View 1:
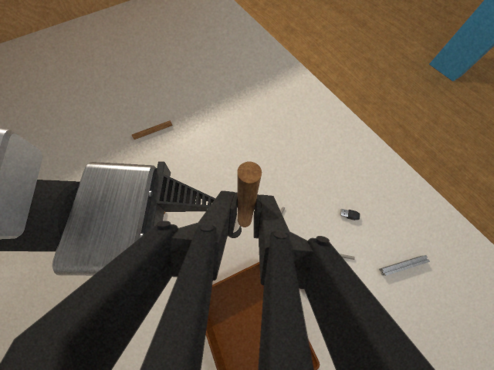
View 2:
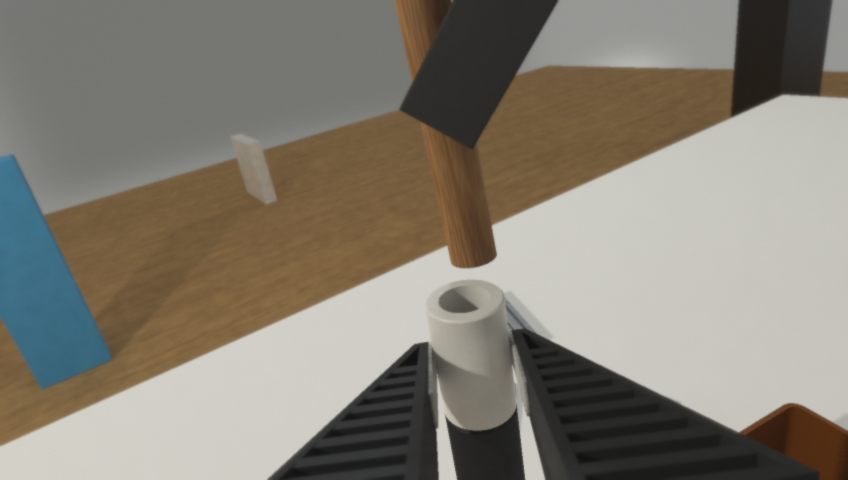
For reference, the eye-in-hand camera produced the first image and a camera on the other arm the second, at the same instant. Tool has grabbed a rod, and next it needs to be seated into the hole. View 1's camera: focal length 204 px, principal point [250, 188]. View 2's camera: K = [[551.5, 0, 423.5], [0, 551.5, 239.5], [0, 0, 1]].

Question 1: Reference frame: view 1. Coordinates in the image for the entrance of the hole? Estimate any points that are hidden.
[227, 216]

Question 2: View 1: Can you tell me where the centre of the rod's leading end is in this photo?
[244, 220]

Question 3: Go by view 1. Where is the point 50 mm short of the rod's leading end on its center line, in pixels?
[247, 196]

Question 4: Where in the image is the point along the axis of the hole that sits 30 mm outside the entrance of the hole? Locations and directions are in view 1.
[222, 205]

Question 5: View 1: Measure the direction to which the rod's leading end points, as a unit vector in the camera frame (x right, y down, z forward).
[-0.06, 0.42, 0.91]

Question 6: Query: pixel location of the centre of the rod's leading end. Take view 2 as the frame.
[473, 257]

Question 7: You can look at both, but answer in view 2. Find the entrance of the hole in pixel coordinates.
[464, 298]

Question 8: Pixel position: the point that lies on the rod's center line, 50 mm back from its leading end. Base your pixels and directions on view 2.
[429, 34]

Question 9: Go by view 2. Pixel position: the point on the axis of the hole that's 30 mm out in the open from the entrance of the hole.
[443, 164]

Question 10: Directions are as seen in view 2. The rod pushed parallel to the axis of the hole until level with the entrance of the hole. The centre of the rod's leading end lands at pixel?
[474, 266]

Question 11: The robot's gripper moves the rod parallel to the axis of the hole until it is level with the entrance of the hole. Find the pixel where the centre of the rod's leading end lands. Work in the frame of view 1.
[244, 221]

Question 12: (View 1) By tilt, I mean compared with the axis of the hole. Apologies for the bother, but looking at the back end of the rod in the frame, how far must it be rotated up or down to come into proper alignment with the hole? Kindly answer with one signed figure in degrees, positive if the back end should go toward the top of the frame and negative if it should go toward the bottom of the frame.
-3°

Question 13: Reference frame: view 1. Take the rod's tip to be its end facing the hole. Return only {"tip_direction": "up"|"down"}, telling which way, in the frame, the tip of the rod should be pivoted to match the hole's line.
{"tip_direction": "up"}

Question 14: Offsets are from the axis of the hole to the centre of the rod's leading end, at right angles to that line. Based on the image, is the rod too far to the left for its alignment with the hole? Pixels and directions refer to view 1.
No

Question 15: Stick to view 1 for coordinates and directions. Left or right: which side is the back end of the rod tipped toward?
Right

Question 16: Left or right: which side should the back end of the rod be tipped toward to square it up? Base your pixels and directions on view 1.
Left

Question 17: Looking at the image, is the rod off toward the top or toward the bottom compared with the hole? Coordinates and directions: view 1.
It's off toward the bottom of the image.
